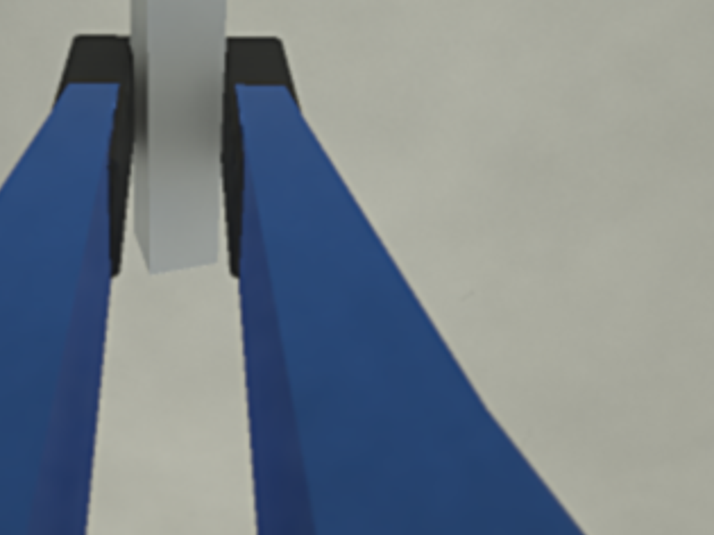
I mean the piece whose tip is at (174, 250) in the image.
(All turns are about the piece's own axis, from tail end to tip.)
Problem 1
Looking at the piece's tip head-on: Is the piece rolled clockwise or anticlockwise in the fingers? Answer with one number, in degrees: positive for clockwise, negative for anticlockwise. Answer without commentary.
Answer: 16

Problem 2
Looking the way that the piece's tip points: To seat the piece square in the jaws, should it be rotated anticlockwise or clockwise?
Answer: clockwise

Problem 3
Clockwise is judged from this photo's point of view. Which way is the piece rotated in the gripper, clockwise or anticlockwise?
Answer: anticlockwise
